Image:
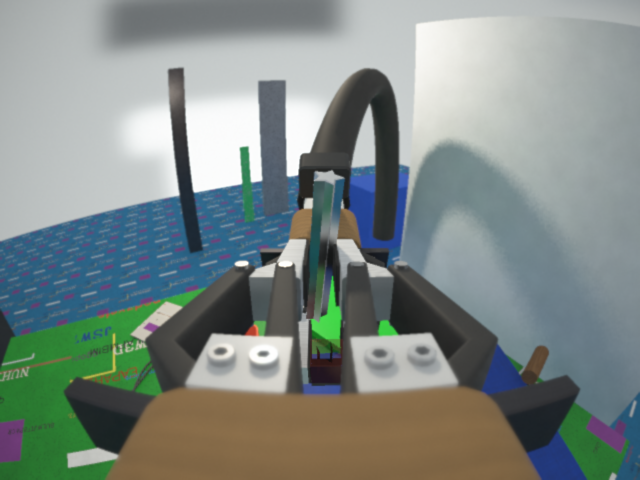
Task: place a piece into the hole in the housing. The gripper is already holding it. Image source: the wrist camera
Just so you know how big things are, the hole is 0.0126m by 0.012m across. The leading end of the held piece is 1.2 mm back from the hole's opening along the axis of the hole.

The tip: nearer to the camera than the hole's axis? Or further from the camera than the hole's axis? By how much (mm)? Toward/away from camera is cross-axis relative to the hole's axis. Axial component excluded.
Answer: 23 mm further
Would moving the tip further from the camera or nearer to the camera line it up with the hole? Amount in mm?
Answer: 23 mm nearer
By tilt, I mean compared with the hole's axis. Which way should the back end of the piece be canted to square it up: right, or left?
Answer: It should be canted left.
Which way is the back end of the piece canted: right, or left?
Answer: It's canted right.
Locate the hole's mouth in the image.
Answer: (327, 352)
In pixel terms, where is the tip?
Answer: (315, 314)
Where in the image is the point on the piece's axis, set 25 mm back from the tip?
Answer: (318, 284)
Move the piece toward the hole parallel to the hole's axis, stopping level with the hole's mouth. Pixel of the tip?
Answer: (315, 315)
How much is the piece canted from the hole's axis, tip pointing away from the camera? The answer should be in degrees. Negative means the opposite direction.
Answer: -2
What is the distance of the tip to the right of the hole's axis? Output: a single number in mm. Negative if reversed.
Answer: -6
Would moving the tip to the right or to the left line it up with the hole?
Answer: right
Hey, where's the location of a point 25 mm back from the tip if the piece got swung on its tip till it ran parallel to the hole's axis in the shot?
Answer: (314, 285)
